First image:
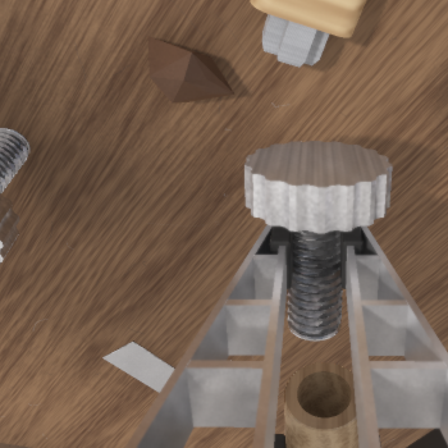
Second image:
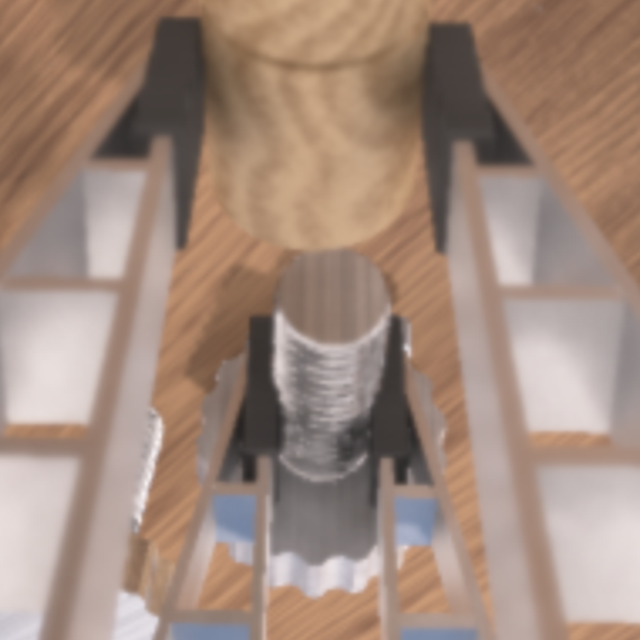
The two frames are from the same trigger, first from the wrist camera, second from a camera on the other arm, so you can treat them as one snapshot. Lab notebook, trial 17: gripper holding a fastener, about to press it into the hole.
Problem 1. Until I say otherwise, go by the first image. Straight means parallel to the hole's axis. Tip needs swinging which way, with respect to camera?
Away from the camera.
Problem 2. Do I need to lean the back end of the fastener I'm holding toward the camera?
Yes.
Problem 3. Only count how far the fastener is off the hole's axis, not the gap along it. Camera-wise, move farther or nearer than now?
Nearer
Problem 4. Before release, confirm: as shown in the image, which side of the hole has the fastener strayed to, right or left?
Left
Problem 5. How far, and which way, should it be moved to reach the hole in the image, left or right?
3.0 mm right
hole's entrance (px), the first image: (324, 393)
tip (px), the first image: (314, 324)
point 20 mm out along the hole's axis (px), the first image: (324, 342)
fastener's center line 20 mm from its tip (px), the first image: (315, 262)
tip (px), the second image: (332, 294)
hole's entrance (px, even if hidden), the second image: (312, 168)
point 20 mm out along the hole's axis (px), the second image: (310, 274)
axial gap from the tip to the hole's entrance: 25.7 mm
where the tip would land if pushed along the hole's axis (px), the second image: (336, 161)
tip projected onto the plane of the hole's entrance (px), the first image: (314, 390)
